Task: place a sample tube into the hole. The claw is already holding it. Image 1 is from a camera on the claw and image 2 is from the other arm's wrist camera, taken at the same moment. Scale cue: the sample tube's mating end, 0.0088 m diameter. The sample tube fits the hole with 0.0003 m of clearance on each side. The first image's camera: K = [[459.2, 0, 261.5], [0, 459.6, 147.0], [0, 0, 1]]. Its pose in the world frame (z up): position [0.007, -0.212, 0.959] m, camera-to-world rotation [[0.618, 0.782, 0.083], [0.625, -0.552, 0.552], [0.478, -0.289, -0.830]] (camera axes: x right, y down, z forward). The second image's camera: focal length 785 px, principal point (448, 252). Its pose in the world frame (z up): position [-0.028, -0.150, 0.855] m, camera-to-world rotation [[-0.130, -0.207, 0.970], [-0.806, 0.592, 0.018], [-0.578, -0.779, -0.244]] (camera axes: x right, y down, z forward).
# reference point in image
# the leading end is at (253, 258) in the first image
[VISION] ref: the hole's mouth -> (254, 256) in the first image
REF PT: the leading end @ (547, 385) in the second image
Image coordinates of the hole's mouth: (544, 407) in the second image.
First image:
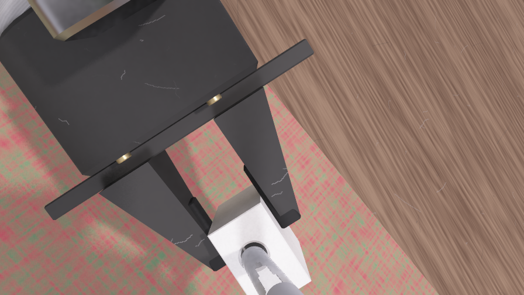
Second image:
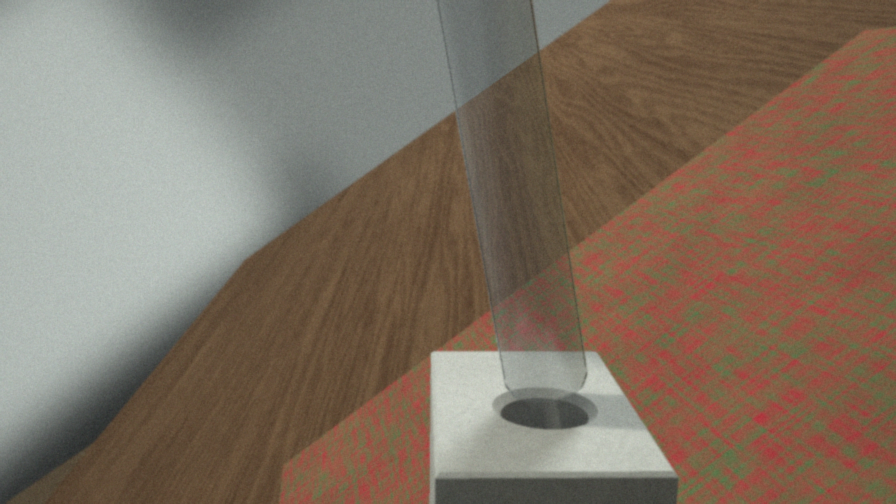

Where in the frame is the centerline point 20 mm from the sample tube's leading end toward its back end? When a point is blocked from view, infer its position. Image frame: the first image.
(263, 272)
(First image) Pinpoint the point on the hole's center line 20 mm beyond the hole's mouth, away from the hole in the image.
(254, 278)
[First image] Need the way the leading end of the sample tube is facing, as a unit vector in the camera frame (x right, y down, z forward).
[-0.16, 0.04, 0.99]
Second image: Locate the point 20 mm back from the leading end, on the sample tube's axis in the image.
(516, 201)
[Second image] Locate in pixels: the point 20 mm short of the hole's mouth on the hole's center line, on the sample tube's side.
(552, 220)
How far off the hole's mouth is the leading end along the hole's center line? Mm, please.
2.4 mm
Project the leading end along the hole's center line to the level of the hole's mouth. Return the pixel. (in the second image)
(546, 407)
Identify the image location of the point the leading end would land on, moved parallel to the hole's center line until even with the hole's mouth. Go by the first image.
(253, 256)
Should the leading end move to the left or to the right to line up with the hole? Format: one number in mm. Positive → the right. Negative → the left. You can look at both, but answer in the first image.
0.2
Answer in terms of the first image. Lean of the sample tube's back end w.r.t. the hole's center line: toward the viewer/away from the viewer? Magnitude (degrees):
8° toward
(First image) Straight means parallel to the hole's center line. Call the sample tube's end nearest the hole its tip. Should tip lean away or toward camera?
toward
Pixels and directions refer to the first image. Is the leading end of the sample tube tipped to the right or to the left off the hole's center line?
Left
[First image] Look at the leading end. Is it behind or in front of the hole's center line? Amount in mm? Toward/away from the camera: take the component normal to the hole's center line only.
0.0 mm
